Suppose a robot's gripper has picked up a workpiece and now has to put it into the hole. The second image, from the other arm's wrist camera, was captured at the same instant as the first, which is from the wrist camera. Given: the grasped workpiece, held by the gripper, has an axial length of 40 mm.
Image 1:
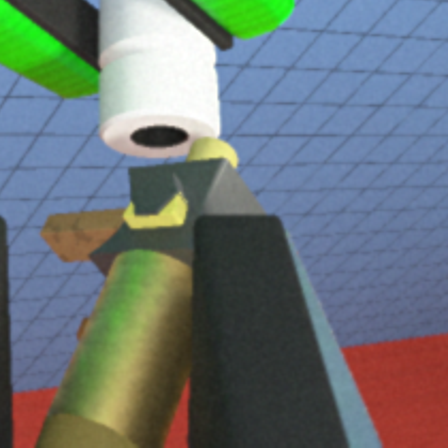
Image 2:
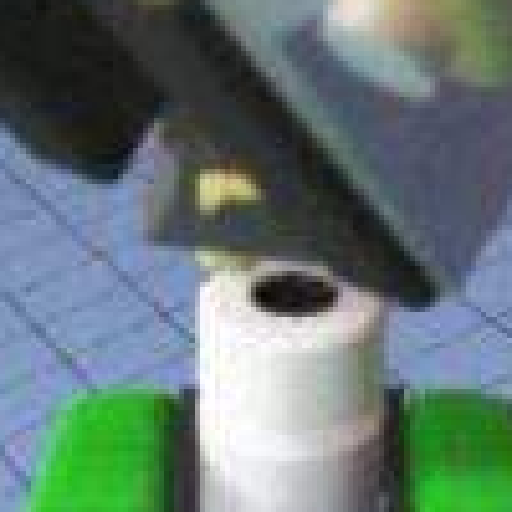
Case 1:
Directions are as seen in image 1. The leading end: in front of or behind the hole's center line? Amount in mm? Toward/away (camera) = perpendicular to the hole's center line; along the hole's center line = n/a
0.5 mm behind

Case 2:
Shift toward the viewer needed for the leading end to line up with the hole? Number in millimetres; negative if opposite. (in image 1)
0.5

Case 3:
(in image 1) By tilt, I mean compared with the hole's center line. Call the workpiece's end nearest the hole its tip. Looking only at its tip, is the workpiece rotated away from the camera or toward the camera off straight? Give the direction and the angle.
Away from the camera, 17°

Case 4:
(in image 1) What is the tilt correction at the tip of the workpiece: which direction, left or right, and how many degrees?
Left, 21°

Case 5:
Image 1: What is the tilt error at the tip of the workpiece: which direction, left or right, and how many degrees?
Right, 21°

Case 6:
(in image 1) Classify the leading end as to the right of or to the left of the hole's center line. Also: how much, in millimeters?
5.0 mm right

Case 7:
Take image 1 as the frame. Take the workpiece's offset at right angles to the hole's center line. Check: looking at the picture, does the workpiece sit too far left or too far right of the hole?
Too far right
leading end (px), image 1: (214, 152)
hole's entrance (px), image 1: (159, 136)
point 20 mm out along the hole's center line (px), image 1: (167, 365)
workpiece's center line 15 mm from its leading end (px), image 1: (160, 290)
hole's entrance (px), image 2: (294, 295)
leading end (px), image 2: (229, 245)
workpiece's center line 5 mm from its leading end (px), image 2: (240, 196)
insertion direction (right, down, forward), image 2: [-0.01, 0.90, 0.43]
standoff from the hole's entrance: 1.5 mm
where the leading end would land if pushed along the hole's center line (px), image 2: (229, 268)
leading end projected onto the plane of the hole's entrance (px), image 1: (213, 137)

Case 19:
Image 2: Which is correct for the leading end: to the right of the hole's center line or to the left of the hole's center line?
left

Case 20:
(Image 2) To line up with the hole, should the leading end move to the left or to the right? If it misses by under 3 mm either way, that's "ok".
right

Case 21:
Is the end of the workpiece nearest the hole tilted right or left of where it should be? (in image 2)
left
